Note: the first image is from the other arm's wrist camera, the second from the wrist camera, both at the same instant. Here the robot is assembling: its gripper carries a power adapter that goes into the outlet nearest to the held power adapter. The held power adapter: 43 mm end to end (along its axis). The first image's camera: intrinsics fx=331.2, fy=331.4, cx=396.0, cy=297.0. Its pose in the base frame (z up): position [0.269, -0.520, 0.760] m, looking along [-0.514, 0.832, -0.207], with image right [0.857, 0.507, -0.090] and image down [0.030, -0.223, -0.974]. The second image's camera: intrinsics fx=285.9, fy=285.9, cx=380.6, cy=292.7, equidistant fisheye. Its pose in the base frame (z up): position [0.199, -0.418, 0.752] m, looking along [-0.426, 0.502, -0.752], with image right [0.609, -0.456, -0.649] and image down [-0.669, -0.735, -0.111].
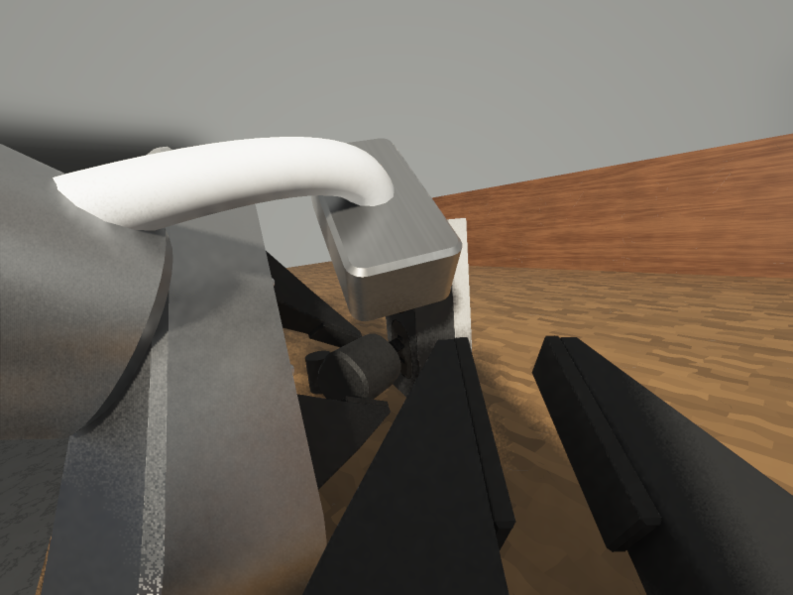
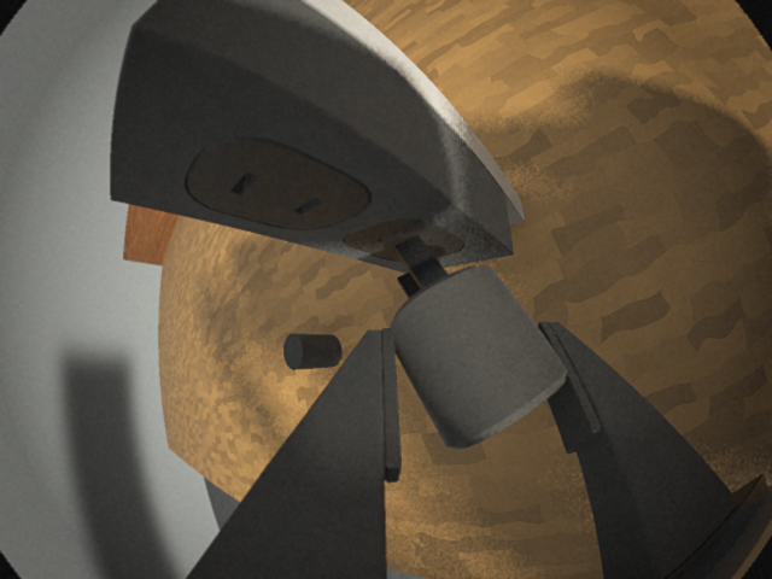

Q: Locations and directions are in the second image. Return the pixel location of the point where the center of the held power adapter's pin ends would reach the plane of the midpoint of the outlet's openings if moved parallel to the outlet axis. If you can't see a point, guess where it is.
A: [406, 244]
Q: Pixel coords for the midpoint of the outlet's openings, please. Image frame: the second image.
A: [406, 244]
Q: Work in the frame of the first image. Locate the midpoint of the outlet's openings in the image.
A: [401, 349]
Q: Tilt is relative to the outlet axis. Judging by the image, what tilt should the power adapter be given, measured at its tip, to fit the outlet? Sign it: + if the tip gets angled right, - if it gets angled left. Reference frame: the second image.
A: 27°
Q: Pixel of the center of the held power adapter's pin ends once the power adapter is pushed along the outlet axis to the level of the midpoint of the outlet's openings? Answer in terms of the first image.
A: [401, 348]
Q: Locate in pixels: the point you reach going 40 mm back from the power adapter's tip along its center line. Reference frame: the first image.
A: [344, 381]
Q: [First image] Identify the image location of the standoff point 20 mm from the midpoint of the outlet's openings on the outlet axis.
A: [365, 357]
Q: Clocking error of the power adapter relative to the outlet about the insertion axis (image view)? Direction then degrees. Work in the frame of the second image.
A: CW 41 deg
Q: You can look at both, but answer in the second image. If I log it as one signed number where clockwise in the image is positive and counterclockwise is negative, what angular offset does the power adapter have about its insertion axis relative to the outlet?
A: 41°
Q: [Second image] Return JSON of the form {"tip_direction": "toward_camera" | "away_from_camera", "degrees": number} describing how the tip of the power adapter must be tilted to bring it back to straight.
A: {"tip_direction": "toward_camera", "degrees": 21}
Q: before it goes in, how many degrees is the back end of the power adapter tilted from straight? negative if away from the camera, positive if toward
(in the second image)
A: +21°
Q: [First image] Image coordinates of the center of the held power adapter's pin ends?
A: [394, 350]
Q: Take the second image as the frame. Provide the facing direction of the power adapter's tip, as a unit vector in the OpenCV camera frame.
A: [-0.43, -0.75, 0.50]
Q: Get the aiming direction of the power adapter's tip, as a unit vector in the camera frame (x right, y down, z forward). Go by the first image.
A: [0.54, -0.21, 0.82]
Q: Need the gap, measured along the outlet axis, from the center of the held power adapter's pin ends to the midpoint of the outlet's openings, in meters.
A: 0.0038 m
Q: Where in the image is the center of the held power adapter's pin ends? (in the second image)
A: [406, 258]
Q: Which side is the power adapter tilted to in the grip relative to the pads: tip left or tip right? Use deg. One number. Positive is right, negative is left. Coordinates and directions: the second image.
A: -24
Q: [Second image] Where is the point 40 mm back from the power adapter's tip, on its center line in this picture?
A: [501, 405]
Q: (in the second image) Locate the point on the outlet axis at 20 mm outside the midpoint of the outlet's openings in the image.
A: [409, 325]
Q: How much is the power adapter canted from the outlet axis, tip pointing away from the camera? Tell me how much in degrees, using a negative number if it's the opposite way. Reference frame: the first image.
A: 32
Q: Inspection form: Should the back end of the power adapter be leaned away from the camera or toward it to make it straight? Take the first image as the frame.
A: The back end should be leaned 32° away from the camera.
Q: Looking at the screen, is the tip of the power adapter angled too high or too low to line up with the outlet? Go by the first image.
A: Too high
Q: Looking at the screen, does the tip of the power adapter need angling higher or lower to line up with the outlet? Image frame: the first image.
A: Lower
